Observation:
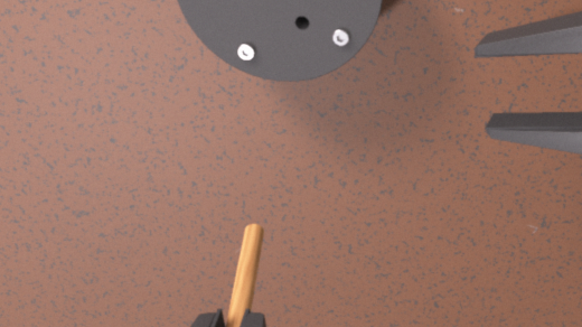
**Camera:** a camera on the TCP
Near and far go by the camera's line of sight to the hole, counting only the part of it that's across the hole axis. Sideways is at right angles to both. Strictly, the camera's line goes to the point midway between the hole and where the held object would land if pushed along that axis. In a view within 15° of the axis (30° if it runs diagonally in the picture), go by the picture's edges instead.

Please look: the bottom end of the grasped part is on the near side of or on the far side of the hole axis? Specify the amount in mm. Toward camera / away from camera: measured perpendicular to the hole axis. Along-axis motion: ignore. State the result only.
18.3 mm to the far side
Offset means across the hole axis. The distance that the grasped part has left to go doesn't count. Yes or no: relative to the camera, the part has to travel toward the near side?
Yes
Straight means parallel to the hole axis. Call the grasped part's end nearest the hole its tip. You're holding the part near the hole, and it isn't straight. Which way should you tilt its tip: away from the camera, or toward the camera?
away
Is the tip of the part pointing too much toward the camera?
Yes
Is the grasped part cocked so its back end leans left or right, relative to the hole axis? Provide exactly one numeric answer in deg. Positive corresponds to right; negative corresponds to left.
6
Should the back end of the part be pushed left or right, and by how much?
Left, 6°
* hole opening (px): (302, 22)
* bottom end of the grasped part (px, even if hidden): (255, 229)
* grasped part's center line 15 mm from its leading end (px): (246, 277)
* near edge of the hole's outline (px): (304, 16)
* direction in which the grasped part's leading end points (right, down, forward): [-0.08, -0.62, 0.78]
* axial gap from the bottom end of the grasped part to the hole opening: 89.3 mm
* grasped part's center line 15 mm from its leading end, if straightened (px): (240, 269)
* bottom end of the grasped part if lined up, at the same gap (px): (243, 152)
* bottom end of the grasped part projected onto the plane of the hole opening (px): (307, 80)
